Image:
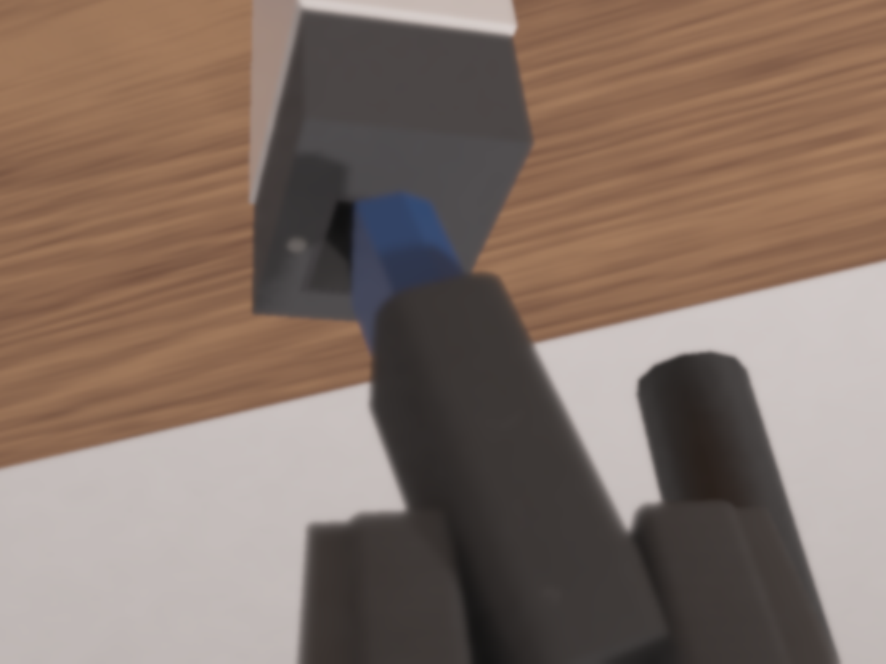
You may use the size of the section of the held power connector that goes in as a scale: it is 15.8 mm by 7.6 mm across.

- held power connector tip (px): (389,245)
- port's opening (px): (358,248)
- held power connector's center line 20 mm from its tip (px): (463,418)
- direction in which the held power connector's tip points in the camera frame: [-0.32, -0.66, 0.68]
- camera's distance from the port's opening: 13.1 cm
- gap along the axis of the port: 9 mm
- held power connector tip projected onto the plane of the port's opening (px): (383,176)
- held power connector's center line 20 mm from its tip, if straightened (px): (405,433)
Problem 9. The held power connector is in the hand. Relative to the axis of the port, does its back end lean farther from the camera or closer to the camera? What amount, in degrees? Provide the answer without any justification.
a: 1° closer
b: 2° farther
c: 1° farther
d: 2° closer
d
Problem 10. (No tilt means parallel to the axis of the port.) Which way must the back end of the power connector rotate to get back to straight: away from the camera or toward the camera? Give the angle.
Away from the camera, 2°
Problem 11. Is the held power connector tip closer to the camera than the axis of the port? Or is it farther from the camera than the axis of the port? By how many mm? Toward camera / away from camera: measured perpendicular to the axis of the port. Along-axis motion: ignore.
12 mm closer
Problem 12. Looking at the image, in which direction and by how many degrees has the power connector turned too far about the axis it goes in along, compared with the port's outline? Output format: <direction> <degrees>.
counterclockwise 10
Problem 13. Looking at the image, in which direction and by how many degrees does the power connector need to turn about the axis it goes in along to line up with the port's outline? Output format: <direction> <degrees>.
clockwise 10
